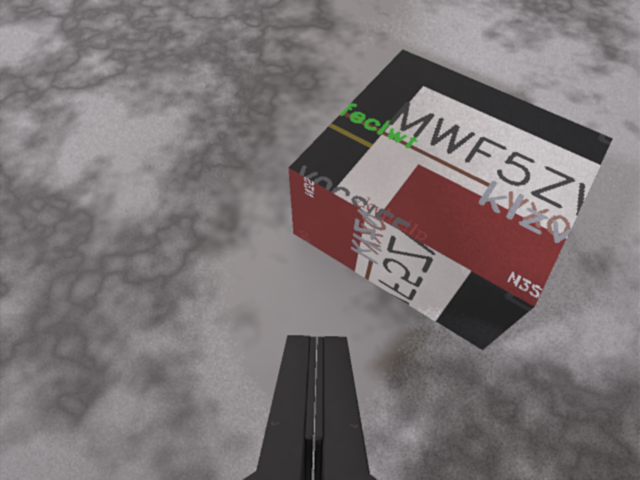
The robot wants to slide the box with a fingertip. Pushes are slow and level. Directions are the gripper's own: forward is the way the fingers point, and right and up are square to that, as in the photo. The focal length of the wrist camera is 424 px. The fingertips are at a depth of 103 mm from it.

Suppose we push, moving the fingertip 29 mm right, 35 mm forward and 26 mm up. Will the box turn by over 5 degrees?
No

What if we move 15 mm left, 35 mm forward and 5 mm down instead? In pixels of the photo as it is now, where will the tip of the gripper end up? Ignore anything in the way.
(271, 300)
